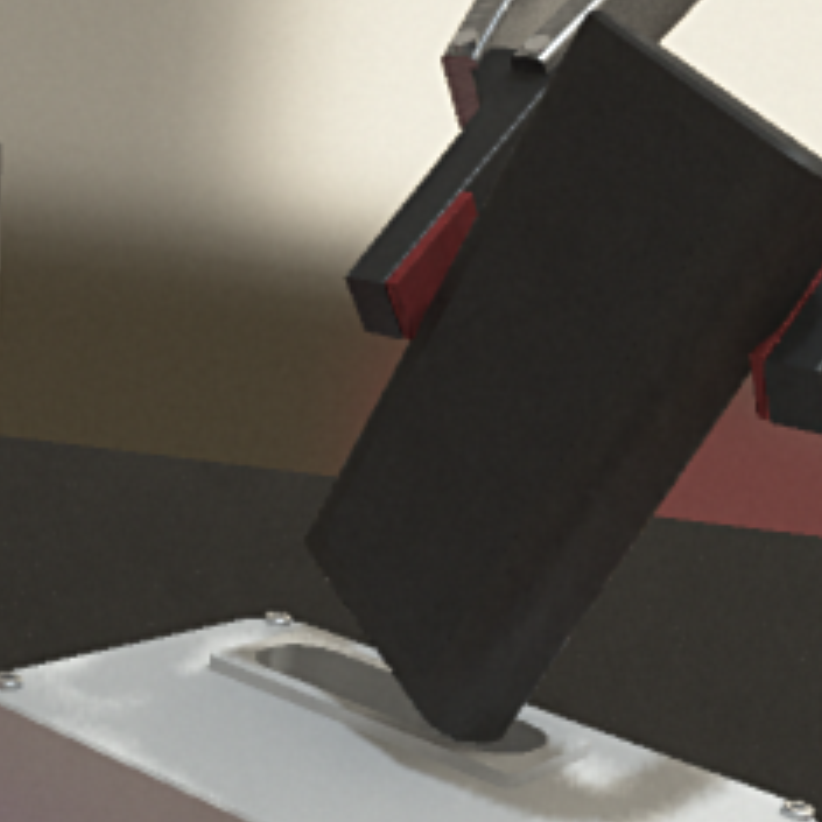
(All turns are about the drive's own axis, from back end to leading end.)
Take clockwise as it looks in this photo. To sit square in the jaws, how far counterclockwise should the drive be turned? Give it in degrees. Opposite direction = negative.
18
